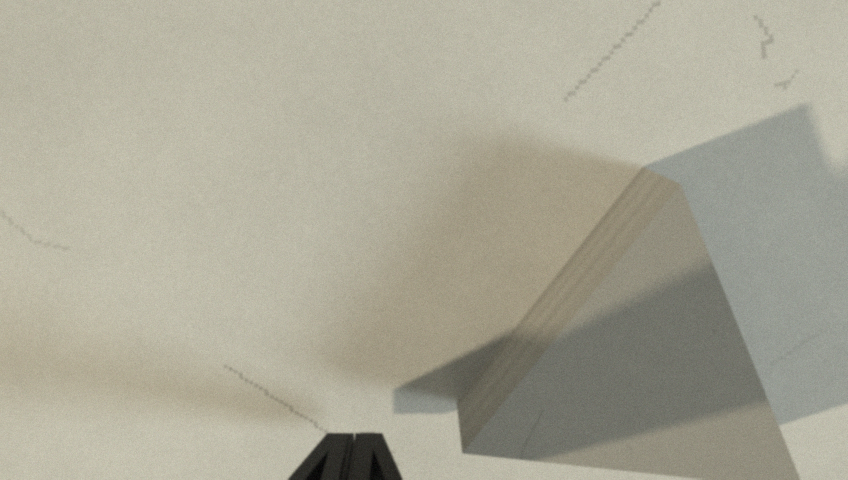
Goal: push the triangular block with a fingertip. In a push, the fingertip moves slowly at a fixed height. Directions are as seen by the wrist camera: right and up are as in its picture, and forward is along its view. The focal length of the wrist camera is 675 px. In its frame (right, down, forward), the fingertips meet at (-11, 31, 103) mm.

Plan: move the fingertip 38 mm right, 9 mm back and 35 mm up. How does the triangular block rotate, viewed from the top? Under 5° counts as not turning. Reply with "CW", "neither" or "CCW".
CW

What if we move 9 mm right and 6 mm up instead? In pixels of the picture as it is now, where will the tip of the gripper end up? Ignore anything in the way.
(413, 409)
